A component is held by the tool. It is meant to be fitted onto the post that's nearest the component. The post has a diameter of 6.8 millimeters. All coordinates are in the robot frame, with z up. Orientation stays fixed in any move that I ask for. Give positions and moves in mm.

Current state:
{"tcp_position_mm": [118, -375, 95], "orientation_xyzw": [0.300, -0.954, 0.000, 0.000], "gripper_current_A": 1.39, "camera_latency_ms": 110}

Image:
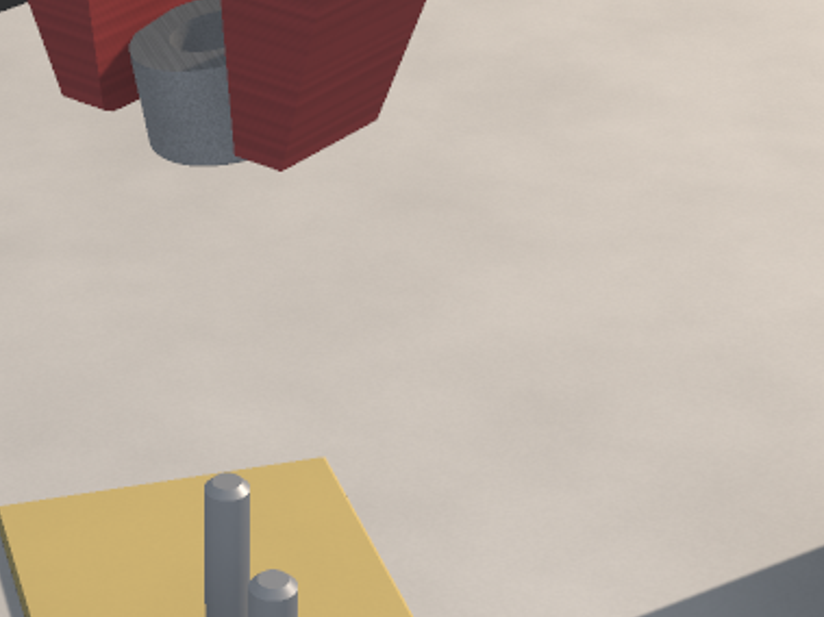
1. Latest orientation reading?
[0.300, -0.954, 0.000, 0.000]
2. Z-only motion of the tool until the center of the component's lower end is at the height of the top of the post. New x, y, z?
[118, -375, 32]
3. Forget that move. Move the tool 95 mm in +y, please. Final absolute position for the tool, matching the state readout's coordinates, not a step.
[118, -280, 95]
